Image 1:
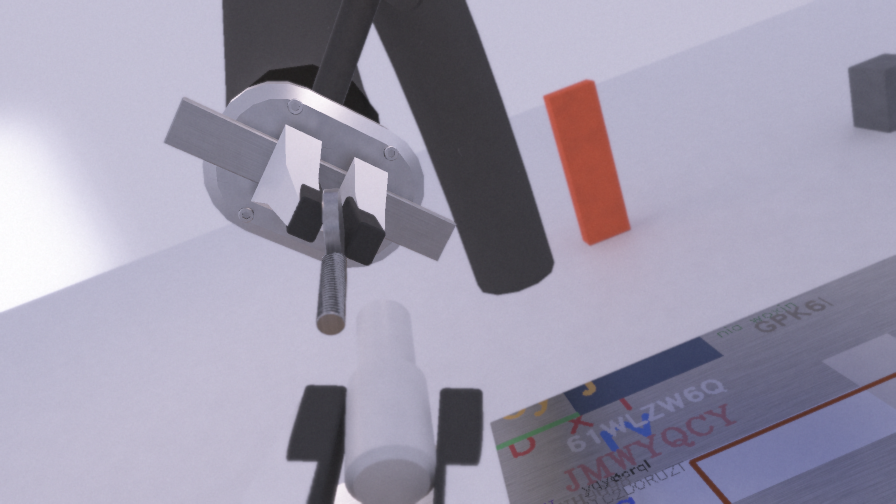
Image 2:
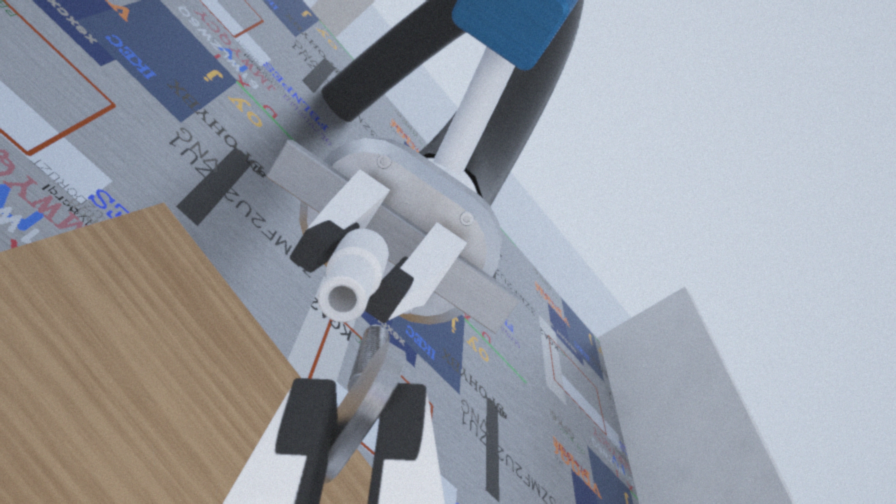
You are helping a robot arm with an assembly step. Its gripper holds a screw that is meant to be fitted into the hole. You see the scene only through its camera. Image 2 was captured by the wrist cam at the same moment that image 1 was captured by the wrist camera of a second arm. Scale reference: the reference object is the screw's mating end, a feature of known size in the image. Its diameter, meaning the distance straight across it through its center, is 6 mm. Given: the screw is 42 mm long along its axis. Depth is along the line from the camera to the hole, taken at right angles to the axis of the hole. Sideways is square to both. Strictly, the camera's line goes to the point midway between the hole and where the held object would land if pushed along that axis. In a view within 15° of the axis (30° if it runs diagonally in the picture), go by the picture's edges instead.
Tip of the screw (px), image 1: (330, 324)
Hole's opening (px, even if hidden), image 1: (383, 320)
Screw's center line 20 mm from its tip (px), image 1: (333, 270)
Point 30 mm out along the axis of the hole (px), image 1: (379, 243)
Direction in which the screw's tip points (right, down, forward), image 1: [0.12, 0.52, -0.85]
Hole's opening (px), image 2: (342, 300)
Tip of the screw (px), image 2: (376, 336)
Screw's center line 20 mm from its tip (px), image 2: (365, 378)
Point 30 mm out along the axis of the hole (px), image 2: (315, 358)
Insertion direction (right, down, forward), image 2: [0.00, -0.27, 0.96]
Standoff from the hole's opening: 3 mm
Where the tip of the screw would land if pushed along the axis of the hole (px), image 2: (377, 331)
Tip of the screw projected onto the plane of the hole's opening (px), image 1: (330, 332)
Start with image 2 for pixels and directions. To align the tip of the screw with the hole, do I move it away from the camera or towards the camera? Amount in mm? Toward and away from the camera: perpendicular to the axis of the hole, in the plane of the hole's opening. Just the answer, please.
4 mm towards
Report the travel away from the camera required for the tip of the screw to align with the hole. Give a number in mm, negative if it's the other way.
-4
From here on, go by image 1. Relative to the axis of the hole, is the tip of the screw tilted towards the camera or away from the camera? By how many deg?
0 degrees
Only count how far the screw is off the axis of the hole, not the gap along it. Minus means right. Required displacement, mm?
-10 mm
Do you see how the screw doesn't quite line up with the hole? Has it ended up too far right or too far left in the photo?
It's ended up too far left.
